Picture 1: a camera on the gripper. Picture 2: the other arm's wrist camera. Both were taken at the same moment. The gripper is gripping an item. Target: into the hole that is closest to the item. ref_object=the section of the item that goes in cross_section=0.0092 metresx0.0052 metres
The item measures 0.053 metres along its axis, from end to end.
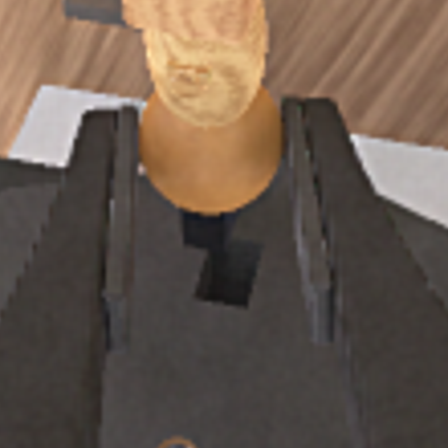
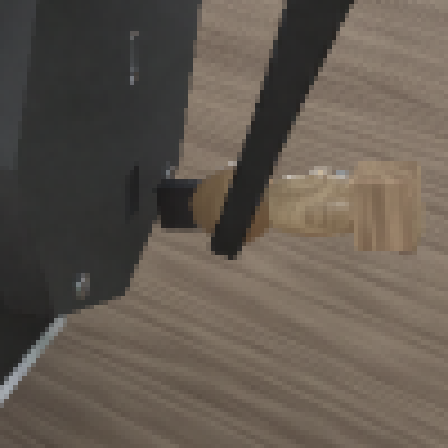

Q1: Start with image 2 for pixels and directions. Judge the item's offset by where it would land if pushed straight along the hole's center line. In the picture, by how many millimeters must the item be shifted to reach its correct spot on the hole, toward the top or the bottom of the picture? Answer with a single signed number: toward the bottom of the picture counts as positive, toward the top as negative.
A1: -1.3 mm

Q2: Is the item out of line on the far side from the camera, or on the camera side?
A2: On the far side from the camera, 3.5 mm.

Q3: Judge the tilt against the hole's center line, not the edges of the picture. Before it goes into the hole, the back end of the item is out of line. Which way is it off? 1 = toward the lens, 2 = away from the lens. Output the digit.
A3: 1

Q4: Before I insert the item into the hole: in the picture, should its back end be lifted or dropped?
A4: Dropped

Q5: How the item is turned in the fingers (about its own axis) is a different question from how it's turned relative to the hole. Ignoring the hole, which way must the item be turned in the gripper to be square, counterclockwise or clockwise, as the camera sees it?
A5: It must be turned counterclockwise in the gripper.

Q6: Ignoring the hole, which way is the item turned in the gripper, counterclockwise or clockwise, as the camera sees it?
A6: It's turned clockwise in the gripper.

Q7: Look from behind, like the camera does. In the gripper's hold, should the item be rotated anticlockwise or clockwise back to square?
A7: It should be rotated anticlockwise by 17 degrees.
